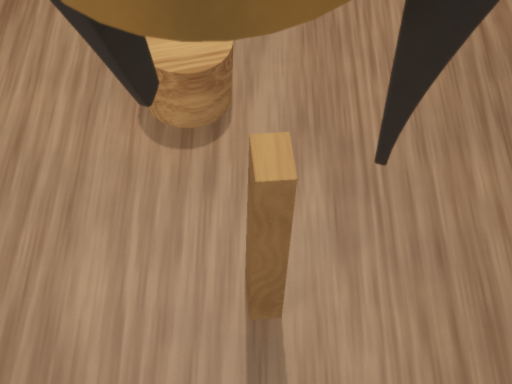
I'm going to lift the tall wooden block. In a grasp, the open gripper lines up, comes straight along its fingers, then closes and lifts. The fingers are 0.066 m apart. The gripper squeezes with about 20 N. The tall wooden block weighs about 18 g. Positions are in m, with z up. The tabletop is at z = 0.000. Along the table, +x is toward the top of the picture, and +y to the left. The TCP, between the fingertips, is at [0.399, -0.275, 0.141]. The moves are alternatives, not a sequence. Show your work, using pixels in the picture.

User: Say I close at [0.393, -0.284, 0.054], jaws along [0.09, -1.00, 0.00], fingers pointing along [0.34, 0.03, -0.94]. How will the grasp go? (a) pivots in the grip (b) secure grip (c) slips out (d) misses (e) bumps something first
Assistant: Open fingertips: [190, 301] and [367, 289]
Their height above the table: 0.054 m
Way in: clear.
Between the pads: nothing. They close 0.016 m to the side of it.
Answer: d

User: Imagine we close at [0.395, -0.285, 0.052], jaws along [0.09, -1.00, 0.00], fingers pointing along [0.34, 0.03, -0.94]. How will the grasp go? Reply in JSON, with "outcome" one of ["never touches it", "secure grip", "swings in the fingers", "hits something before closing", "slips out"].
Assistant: Open fingertips: [193, 297] and [369, 284]
Their height above the table: 0.052 m
Way in: clear.
Between the pads: nothing. They close 0.013 m to the side of it.
Answer: {"outcome": "never touches it"}

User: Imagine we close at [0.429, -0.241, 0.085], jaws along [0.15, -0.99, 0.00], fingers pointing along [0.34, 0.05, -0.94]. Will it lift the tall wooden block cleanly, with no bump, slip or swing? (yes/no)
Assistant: Open fingertips: [74, 173] and [255, 155]
Their height above the table: 0.085 m
Way in: a finger hits the tall wooden block at [266, 147].
Answer: no
